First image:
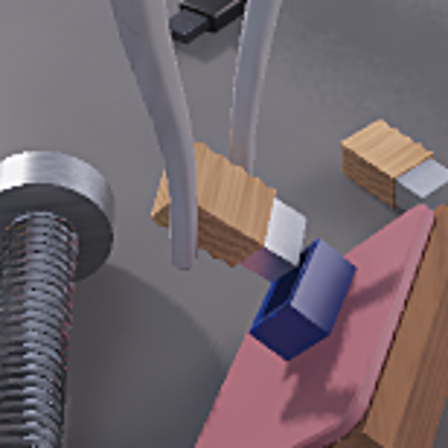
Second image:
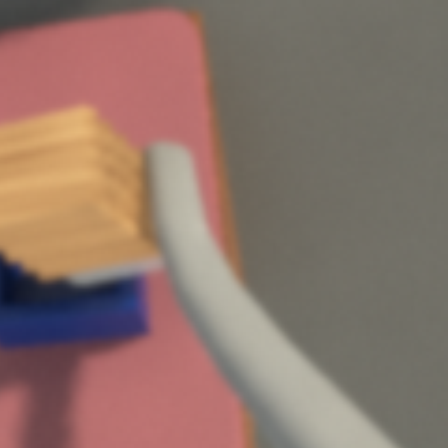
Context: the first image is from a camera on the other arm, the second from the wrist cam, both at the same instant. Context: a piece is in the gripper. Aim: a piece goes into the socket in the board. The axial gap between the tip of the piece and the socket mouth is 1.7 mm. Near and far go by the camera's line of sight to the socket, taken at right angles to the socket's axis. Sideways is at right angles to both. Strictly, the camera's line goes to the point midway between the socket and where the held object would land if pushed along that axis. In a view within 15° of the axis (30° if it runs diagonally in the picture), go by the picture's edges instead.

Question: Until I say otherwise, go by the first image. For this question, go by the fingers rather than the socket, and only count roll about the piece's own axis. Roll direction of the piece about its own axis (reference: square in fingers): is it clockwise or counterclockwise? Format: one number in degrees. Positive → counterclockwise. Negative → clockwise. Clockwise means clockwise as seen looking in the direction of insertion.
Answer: 1
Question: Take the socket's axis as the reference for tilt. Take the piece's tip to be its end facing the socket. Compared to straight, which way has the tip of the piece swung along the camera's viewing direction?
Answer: Away from the camera
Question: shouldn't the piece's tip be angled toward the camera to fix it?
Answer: yes
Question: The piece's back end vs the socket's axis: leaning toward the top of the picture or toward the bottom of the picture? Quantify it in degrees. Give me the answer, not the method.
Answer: 6° down
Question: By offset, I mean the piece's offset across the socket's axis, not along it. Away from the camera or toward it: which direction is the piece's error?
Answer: Away from the camera.
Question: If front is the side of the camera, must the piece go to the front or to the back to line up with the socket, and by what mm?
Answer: To the front, 7 mm.
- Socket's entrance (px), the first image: [283, 284]
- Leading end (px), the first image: [289, 250]
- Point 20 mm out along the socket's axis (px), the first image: [211, 229]
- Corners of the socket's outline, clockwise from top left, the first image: [280, 270], [308, 249], [286, 300], [257, 320]
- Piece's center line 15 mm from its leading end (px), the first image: [236, 218]
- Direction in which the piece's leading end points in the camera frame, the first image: [0.74, 0.42, 0.53]
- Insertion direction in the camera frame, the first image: [0.74, 0.56, 0.37]
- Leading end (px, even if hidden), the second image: [126, 241]
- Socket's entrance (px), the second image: [55, 257]
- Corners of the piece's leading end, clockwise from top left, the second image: [76, 218], [169, 198], [178, 265], [82, 283]
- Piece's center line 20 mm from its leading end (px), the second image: [66, 198]
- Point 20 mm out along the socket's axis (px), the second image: [22, 200]
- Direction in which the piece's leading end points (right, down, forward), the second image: [0.44, 0.34, 0.83]
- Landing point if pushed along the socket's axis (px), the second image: [128, 246]
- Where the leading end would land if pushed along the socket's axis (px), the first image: [295, 255]
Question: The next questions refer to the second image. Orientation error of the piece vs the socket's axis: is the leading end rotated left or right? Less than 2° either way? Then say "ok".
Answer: Right
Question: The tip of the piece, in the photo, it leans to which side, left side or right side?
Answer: right
